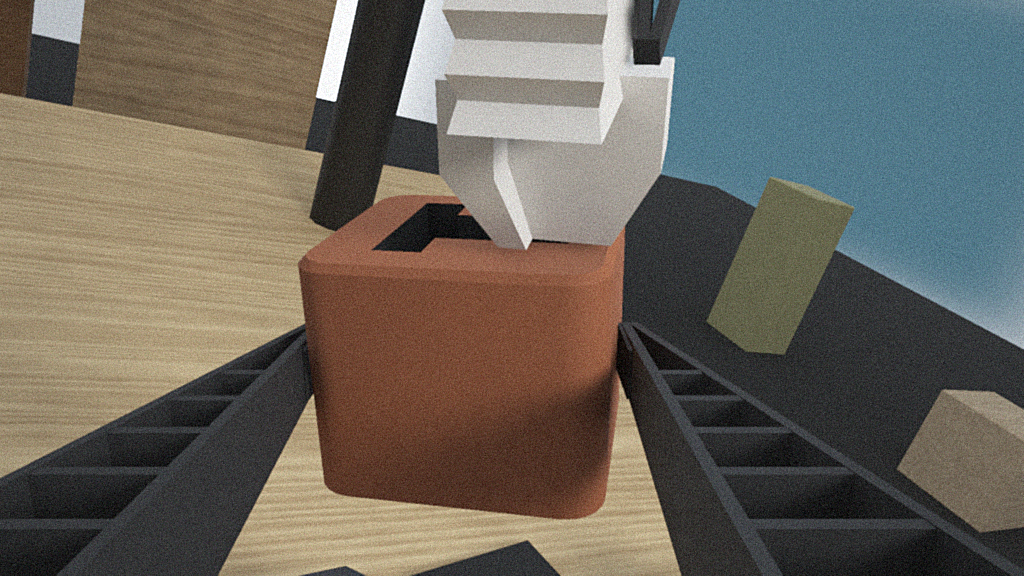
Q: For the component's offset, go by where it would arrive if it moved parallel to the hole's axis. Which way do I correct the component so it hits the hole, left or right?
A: left
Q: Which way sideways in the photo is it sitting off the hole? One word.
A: right
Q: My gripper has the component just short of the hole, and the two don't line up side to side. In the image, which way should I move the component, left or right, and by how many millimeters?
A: Left, 12.3 mm
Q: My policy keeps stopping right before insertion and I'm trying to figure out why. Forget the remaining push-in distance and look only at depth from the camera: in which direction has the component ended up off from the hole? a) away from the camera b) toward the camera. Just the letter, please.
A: b
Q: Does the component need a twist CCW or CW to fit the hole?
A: It needs a 2° twist CCW.
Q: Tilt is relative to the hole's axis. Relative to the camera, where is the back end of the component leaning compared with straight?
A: Toward the camera
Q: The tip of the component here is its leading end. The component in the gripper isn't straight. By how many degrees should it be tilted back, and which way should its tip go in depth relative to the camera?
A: 7°, tip toward the camera
